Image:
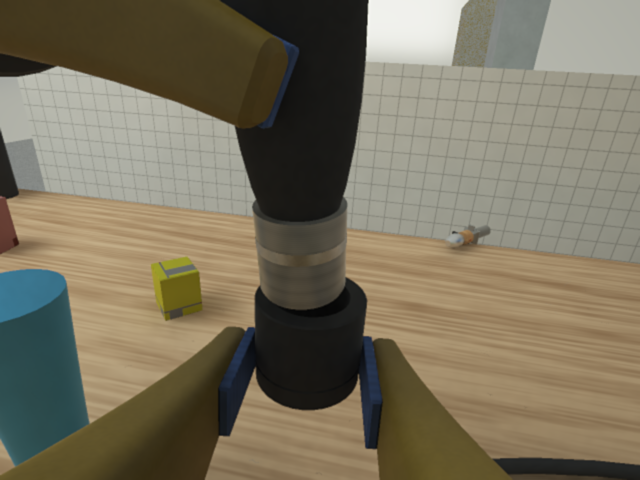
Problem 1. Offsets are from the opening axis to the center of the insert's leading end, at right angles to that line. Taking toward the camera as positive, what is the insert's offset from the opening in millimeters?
5.8 mm

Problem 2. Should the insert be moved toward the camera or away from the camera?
away from the camera

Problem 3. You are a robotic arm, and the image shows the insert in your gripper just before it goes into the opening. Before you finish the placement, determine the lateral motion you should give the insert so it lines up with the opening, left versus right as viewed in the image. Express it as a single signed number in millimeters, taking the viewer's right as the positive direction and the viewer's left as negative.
+2.1 mm

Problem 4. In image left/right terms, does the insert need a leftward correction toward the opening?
No

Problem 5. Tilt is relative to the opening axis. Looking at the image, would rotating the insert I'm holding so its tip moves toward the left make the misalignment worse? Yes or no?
No

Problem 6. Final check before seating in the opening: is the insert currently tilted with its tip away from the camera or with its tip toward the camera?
It is tilted with its tip 6° away from the camera.
